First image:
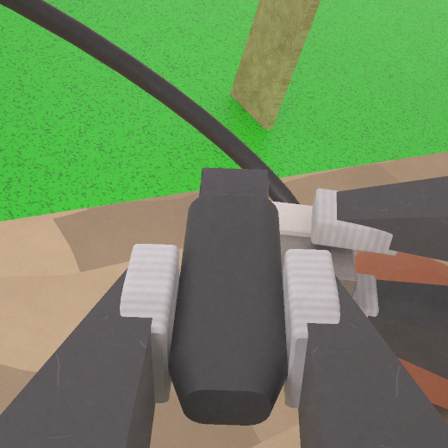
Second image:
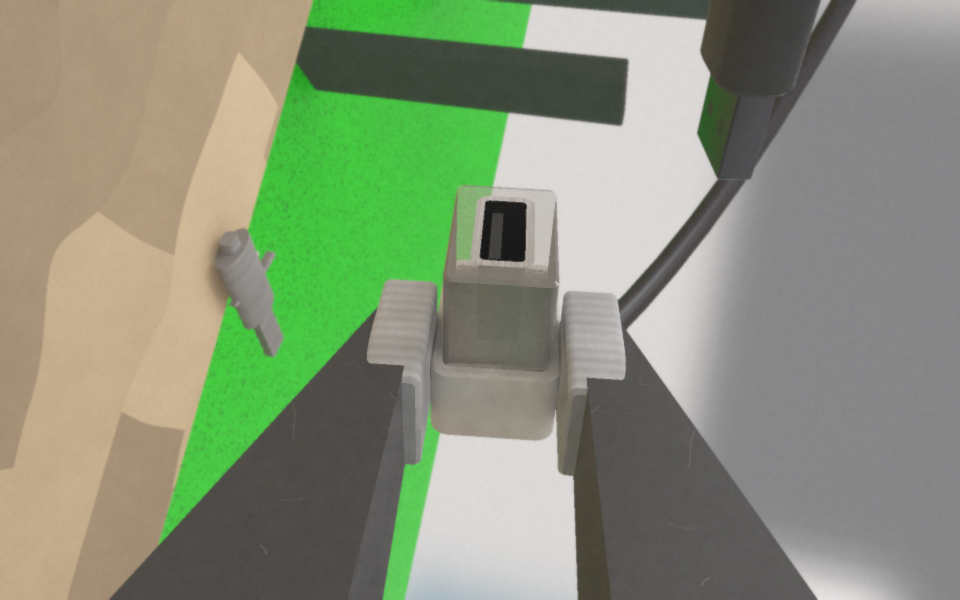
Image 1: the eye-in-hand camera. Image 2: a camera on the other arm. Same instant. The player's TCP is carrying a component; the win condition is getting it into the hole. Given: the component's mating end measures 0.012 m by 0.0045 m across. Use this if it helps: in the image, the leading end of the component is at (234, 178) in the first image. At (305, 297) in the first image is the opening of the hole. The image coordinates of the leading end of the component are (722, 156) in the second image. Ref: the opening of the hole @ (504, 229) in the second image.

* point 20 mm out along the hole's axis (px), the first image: (308, 367)
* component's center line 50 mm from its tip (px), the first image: (227, 393)
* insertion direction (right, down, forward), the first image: [0.06, -0.62, 0.78]
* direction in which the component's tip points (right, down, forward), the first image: [0.02, -0.63, 0.77]
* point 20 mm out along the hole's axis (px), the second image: (514, 65)
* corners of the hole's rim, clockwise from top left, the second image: (485, 200), (526, 202), (525, 262), (479, 260)
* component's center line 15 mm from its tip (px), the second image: (750, 47)
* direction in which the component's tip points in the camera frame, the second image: [-0.02, 0.75, 0.66]
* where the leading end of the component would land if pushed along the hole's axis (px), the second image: (719, 169)
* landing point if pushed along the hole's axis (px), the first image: (235, 173)

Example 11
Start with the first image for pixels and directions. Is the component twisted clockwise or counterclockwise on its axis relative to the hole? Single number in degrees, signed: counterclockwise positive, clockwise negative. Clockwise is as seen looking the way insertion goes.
4

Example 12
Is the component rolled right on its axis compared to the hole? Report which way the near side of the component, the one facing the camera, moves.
no

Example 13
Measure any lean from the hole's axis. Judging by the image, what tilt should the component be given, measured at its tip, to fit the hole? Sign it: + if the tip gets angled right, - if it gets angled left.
2°

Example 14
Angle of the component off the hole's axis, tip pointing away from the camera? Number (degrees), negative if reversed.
-1

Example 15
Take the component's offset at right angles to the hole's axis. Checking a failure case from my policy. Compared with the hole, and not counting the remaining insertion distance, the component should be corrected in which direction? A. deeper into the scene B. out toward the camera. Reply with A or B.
A

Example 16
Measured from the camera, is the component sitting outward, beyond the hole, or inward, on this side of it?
Inward
